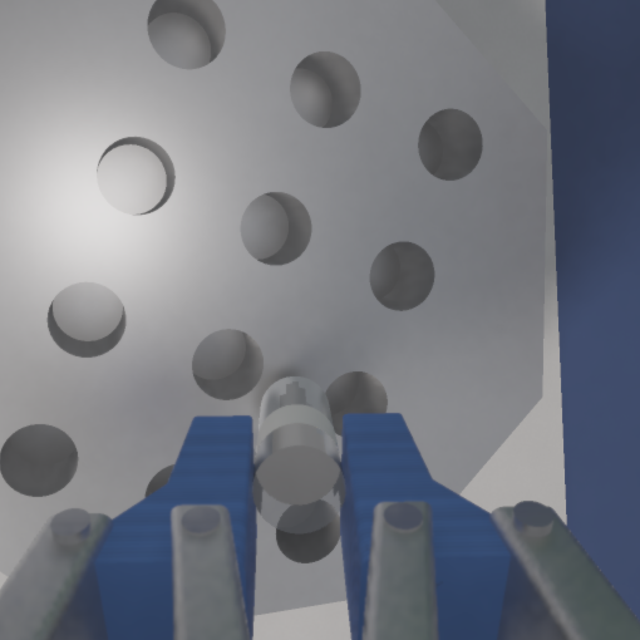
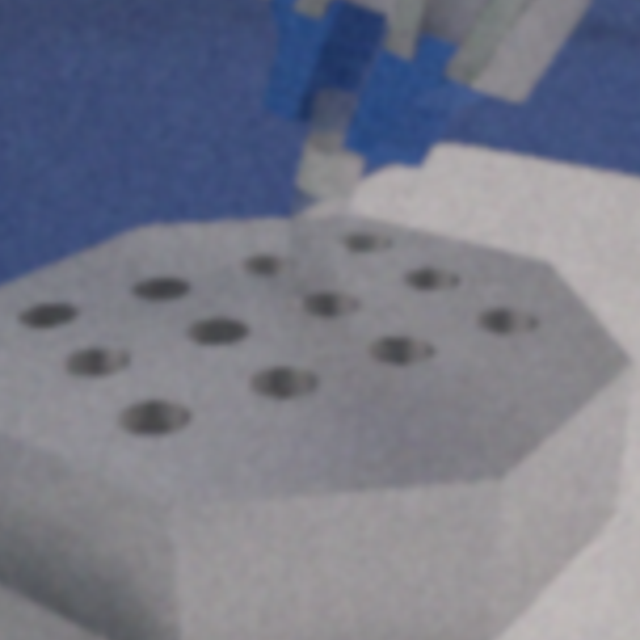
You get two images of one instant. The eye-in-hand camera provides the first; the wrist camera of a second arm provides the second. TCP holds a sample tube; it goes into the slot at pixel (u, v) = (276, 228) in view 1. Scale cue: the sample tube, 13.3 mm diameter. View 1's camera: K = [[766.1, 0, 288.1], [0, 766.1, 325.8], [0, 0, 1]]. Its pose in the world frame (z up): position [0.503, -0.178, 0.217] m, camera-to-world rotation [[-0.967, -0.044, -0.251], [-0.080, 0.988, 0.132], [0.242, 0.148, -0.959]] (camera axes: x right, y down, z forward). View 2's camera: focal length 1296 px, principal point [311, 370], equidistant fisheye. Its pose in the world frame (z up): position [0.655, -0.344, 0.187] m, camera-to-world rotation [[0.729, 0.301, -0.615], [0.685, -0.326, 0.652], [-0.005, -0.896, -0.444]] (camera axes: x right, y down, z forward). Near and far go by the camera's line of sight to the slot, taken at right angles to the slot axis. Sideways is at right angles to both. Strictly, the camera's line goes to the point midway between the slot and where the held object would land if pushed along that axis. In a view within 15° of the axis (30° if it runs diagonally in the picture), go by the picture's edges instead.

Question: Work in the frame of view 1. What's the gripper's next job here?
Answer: Tilt the sample tube's tail end 8.4° toward the top of the picture and 10.9° further from the camera, pivoting on its tip. Move the sample tube 28.2 mm toward the top of the picture and 20.3 mm nearer to the camera. Then guide it straight in.
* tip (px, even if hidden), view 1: [294, 408]
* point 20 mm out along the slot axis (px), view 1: [303, 232]
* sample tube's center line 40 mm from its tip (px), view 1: [298, 487]
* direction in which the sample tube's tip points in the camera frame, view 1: [-0.01, -0.18, 0.98]
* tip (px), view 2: [309, 264]
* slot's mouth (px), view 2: [217, 331]
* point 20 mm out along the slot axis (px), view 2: [214, 243]
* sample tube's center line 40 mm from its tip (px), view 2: [345, 106]
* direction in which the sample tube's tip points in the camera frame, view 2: [-0.20, 0.82, 0.54]
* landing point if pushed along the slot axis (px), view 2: [309, 279]
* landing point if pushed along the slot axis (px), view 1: [290, 403]
